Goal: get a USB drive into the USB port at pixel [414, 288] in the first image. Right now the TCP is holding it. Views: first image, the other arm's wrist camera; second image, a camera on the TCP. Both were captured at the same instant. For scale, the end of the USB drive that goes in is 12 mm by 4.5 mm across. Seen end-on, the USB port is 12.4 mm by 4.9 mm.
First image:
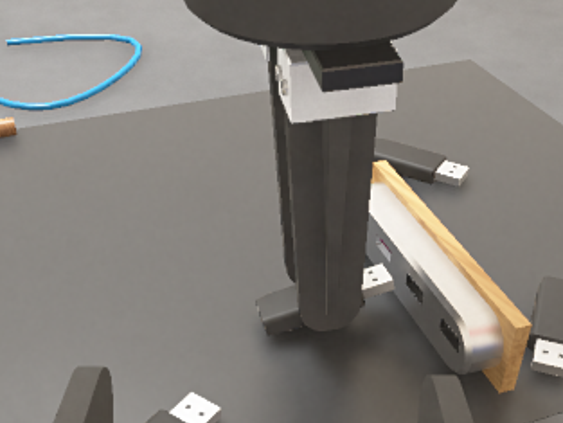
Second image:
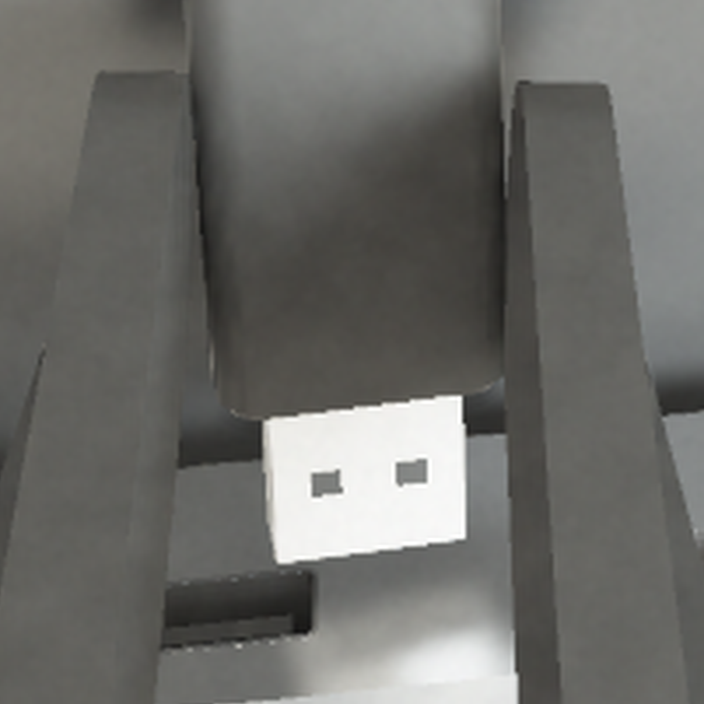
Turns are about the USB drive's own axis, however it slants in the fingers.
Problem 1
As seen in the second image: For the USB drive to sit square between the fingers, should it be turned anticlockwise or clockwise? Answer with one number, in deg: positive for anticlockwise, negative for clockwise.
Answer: -9

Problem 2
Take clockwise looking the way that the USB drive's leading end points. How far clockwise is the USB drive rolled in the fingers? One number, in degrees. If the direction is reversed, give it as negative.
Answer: -9

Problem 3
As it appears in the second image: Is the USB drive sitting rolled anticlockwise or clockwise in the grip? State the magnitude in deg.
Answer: 9° anticlockwise
